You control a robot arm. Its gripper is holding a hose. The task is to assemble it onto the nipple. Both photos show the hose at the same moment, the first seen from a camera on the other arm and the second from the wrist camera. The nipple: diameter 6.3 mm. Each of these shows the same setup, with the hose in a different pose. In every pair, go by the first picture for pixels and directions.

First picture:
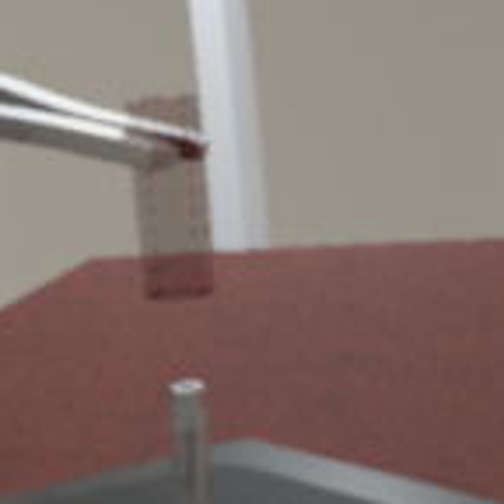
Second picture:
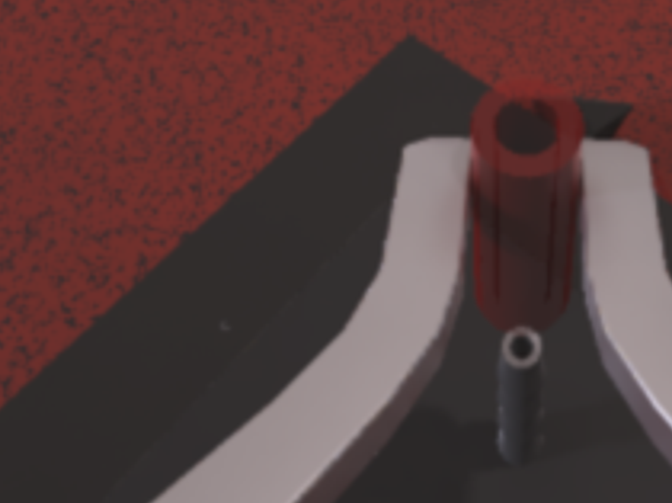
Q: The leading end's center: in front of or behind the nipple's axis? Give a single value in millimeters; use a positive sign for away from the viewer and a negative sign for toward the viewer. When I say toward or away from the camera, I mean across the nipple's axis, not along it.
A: 0.0
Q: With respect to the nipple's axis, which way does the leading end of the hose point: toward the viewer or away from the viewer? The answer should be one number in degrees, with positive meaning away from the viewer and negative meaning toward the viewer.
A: 0
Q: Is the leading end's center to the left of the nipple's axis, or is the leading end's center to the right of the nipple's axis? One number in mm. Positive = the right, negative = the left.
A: -0.1
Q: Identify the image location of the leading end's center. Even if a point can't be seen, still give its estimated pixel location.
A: (179, 293)

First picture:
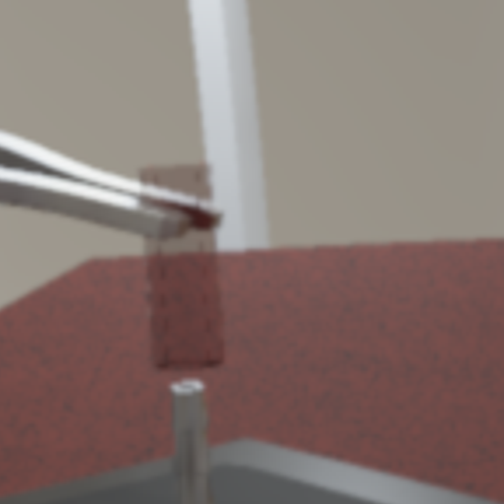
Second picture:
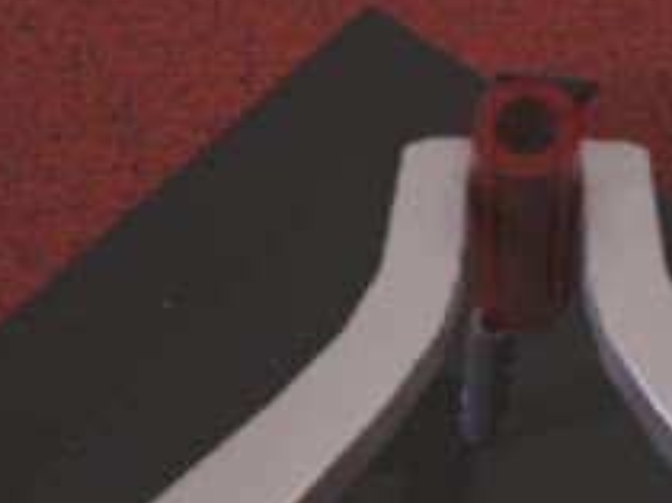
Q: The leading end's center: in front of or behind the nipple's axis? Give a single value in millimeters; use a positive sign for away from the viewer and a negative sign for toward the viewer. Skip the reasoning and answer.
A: -3.8
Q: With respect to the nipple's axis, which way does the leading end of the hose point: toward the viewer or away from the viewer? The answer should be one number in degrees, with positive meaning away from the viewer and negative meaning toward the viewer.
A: -3
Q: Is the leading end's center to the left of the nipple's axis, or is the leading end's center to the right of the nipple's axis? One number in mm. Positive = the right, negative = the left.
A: +0.5
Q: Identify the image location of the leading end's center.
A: (188, 364)

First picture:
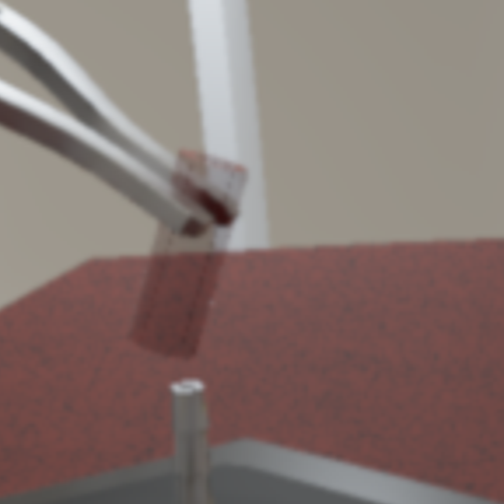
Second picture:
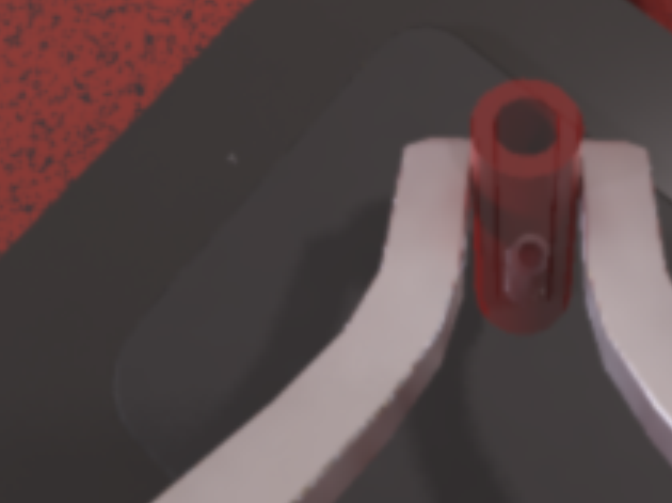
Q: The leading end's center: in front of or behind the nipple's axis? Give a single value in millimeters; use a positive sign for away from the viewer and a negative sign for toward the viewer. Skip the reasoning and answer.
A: +2.3
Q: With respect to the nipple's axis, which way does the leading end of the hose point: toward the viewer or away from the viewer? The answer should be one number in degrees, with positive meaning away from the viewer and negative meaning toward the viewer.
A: +6
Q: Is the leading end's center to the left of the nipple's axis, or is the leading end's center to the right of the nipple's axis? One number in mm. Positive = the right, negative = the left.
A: -3.8
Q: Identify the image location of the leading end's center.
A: (160, 345)
